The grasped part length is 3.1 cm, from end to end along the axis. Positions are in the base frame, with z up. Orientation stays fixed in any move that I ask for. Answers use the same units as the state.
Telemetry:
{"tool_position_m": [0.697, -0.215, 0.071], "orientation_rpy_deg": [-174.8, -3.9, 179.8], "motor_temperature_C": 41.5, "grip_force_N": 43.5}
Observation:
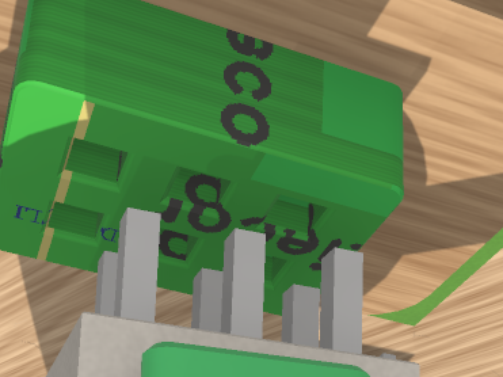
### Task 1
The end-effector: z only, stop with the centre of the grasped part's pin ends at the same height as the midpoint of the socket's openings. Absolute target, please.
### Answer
[0.697, -0.215, 0.066]

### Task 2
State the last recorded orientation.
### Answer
[-174.8, -3.9, 179.8]
